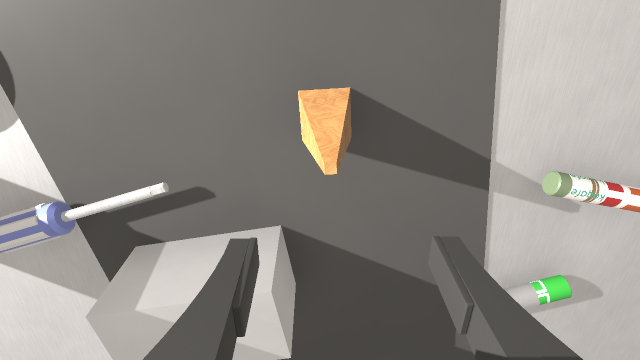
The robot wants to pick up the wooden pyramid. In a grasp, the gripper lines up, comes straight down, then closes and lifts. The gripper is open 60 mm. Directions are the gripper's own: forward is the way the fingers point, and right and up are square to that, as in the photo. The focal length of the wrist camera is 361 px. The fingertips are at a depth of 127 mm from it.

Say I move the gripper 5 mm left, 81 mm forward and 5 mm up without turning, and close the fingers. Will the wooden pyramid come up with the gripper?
Yes.

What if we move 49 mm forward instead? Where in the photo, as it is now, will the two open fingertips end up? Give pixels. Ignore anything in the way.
(272, 185) and (400, 184)

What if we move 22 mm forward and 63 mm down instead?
(274, 327) and (398, 326)
